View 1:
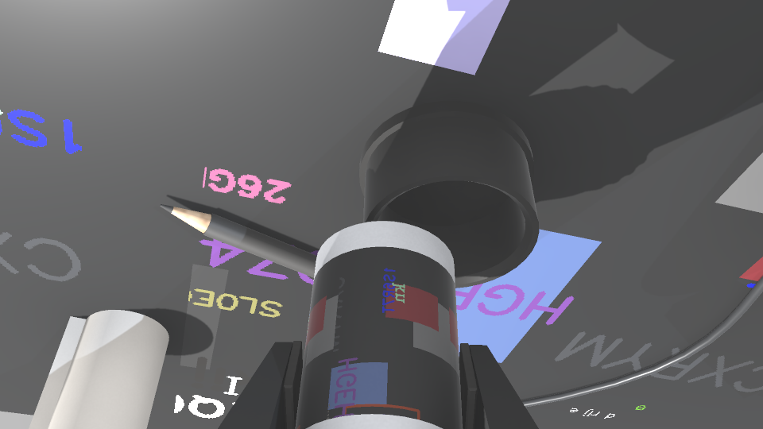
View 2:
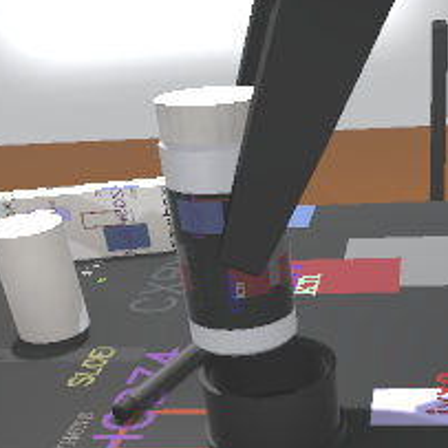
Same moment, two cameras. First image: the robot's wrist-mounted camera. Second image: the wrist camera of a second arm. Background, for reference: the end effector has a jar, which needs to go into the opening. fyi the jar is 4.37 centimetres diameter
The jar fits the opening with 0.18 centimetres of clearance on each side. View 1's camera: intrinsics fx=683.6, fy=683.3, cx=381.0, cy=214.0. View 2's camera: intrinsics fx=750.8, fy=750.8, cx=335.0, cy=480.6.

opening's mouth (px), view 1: [450, 237]
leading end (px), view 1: [385, 262]
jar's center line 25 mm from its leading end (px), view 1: [382, 328]
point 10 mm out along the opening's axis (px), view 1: [452, 262]
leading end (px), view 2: [245, 334]
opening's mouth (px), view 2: [267, 365]
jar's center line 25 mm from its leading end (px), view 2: [237, 276]
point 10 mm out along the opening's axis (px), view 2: [264, 342]
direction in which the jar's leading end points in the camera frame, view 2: [0.05, 0.82, 0.58]
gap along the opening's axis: 4.8 mm
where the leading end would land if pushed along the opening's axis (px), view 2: [246, 345]
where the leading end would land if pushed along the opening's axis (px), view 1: [385, 250]
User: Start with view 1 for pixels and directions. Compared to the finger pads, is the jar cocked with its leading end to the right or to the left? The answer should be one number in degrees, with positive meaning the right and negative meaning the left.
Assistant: 1
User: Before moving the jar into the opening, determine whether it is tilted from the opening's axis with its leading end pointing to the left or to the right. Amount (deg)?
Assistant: right, 1°
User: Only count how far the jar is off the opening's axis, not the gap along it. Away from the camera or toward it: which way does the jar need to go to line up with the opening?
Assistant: toward
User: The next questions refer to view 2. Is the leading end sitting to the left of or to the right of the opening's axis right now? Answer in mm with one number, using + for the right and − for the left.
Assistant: -7.4
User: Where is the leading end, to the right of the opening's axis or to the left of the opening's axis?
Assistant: left
